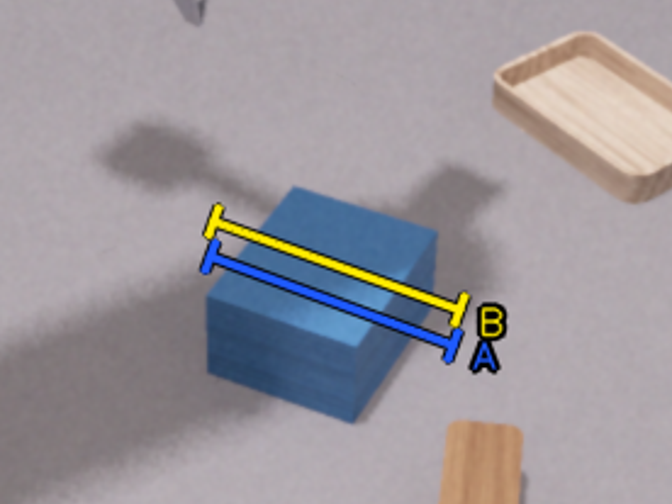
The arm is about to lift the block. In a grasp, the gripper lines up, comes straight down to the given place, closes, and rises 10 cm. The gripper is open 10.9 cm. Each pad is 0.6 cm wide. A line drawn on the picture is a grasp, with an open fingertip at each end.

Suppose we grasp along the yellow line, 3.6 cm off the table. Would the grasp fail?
No
